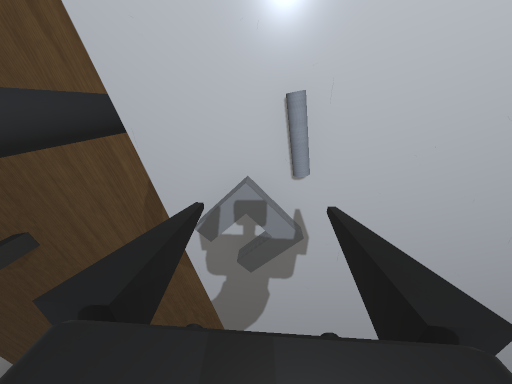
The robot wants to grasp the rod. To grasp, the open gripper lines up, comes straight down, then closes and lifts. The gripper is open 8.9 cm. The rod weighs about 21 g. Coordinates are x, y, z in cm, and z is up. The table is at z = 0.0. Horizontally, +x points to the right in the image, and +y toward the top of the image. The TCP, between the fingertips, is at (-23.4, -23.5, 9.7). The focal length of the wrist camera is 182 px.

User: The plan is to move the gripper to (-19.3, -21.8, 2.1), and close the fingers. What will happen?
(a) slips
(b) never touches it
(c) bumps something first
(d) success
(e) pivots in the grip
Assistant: b

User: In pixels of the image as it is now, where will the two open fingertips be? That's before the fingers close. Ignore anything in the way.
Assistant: (262, 156) and (348, 158)

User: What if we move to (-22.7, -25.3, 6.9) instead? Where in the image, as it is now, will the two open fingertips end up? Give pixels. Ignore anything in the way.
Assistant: (222, 206) and (321, 209)

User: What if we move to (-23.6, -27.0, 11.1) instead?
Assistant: (201, 254) and (321, 260)
